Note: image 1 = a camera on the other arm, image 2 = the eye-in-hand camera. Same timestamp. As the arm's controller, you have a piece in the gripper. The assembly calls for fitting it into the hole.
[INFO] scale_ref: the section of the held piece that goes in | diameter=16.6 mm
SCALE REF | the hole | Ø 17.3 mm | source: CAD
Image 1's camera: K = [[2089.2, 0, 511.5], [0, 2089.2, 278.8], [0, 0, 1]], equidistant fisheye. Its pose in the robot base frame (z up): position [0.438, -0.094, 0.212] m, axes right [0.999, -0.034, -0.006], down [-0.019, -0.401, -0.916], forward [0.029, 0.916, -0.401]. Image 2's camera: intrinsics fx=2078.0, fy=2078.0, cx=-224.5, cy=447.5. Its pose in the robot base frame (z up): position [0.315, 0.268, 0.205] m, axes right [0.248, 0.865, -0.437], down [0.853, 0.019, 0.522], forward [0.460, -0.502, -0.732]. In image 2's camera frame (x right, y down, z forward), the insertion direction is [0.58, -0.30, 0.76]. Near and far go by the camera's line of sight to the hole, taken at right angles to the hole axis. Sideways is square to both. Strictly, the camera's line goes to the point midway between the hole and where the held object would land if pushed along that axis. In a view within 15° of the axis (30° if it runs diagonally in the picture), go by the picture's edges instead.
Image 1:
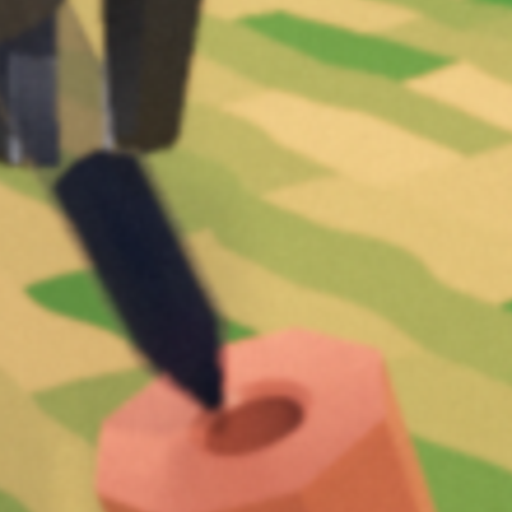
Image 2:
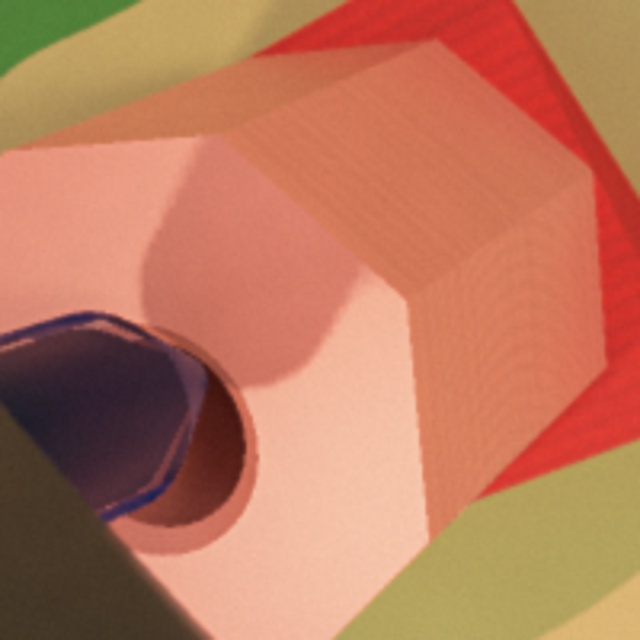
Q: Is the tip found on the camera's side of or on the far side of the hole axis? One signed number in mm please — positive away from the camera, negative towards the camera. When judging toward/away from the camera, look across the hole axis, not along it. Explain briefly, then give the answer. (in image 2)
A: Image 2: tip at (185, 379), hole at (143, 441)
Image 1: tip at (217, 407), hole at (250, 417)
Let g be the gap along the axis, d the offset away from image 2's camera, and s the offset downward in image 2
s ≈ -2.5 mm
In image 2 it looks -5.8 mm out along the axis: 0.53 g + 0.85 d + 0.01 s = -5.8
In image 1 it looks 3.4 mm out along the axis: 0.86 g - 0.49 d + 0.16 s = 3.4
Solving: g = 0.4 mm, d = -7.0 mm
Answer: -7.0
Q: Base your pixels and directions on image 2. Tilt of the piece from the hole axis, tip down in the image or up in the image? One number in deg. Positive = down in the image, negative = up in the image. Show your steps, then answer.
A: Tip at (185, 379)
20 mm back along its center line: (63, 426)
If it were straight, that would be at (75, 450)
The difference has a component of 26.5 px up in the image
At about 12.89 px/mm, that's 26.5 / 12.89 = 2.1 mm
Its back end leans asin(2.1 / 20) = 6° that way, so its tip points down in the image
Answer: 6
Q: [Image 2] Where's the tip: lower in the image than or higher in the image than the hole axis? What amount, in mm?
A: Higher, 2.5 mm
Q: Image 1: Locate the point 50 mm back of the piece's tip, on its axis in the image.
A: (87, 159)
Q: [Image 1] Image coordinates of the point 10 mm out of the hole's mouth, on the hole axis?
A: (231, 366)
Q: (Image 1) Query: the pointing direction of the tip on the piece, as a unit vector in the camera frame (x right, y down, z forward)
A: [0.33, 0.78, 0.53]
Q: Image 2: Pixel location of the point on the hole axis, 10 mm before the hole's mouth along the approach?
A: (90, 476)
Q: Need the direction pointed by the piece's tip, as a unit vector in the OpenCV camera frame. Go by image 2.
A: [0.62, -0.21, 0.75]
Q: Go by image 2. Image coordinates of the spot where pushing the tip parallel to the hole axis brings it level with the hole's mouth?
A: (187, 378)
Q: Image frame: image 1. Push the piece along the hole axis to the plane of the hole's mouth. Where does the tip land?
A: (217, 409)
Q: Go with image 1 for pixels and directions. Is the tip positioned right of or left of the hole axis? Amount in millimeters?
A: Left, 4.5 mm
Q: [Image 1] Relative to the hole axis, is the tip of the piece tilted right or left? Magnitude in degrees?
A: Right, 6°
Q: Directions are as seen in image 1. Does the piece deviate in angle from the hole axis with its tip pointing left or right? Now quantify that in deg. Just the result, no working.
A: Right, 6°
